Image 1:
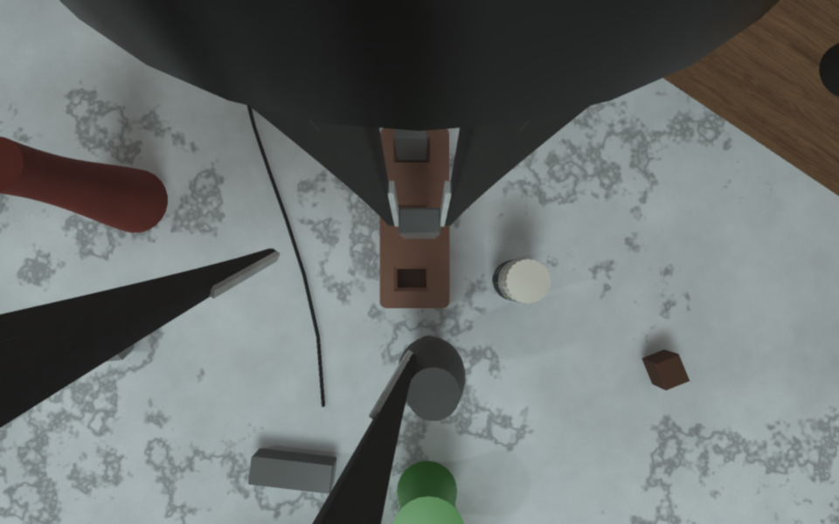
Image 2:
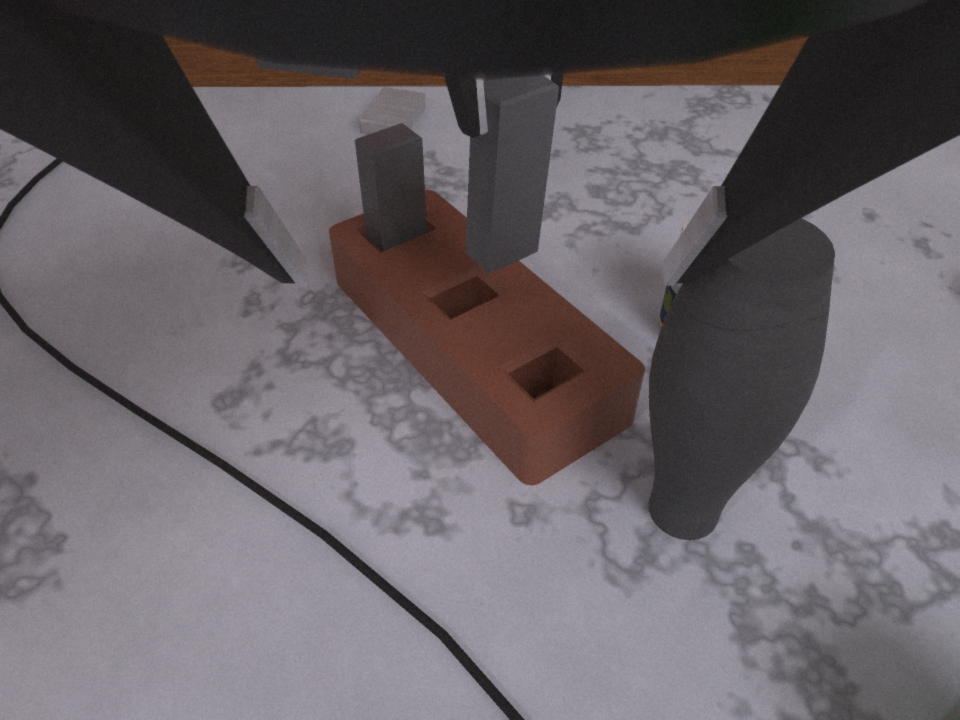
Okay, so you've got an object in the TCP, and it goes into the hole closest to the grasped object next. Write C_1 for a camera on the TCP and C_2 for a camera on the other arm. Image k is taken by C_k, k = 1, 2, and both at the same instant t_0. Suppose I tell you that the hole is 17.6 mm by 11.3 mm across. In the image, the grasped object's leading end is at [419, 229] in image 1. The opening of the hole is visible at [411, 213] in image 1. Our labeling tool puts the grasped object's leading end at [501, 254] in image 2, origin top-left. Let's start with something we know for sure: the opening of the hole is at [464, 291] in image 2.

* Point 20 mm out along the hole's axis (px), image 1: [411, 207]
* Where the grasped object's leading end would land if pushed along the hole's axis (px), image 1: [419, 233]
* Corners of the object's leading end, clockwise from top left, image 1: [404, 220], [433, 220], [433, 237], [404, 237]
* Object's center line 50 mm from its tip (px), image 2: [515, 85]
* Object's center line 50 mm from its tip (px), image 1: [419, 220]
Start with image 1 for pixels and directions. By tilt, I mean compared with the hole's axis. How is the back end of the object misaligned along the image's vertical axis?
Tilted down
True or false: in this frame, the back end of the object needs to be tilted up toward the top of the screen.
True
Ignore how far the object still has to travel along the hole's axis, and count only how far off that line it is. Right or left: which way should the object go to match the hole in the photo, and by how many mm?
Left, 4.4 mm
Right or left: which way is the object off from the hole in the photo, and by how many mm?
Right, 4.4 mm
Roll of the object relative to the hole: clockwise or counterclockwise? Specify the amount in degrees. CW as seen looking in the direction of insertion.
0°
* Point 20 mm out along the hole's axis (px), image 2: [463, 237]
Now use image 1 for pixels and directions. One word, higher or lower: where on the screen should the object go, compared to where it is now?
higher
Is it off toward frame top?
No
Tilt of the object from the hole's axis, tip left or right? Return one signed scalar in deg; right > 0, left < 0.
0
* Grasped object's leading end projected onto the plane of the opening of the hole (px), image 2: [499, 307]
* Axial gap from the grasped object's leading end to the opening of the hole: 19.5 mm
